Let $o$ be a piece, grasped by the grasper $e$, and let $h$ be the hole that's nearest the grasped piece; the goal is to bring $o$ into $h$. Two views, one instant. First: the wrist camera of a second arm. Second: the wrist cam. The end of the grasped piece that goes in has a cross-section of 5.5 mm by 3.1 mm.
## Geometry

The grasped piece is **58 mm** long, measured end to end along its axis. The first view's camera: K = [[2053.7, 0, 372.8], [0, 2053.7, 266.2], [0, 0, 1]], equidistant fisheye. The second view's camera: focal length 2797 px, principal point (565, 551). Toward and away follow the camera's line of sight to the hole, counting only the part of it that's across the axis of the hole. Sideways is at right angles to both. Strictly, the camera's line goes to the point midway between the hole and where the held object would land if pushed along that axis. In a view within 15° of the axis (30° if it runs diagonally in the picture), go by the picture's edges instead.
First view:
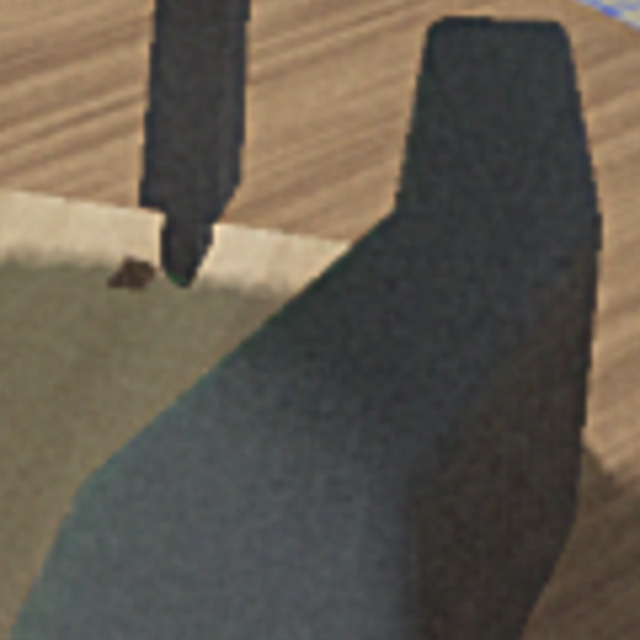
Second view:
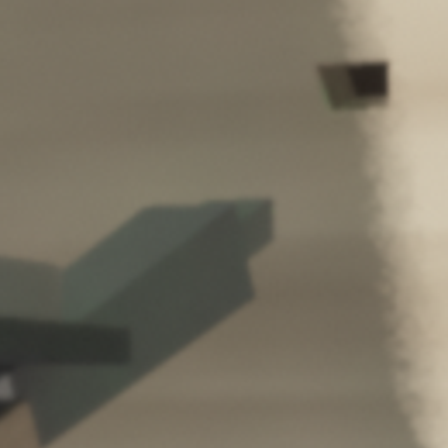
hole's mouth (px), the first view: (135, 273)
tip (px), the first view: (185, 280)
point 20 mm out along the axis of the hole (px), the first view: (129, 76)
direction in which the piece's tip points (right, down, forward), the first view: [-0.10, 0.81, 0.57]
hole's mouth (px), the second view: (355, 87)
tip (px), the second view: (261, 206)
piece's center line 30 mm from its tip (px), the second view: (38, 372)
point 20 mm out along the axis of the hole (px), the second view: (227, 159)
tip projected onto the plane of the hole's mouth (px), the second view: (288, 189)
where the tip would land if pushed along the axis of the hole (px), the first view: (186, 324)

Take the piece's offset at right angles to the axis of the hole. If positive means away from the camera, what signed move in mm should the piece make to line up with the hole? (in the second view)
-9.0 mm

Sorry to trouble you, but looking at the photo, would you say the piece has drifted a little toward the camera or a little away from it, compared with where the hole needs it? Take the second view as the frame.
away

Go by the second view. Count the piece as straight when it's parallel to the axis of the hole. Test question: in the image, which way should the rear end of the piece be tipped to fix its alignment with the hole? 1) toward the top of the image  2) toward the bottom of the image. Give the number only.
1

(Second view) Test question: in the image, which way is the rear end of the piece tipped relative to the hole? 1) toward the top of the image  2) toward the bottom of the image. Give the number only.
2

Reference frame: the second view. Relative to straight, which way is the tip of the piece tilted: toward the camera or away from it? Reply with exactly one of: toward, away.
toward

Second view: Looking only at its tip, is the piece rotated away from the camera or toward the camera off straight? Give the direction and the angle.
Toward the camera, 4°

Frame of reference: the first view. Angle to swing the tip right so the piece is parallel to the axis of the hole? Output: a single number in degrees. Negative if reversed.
3
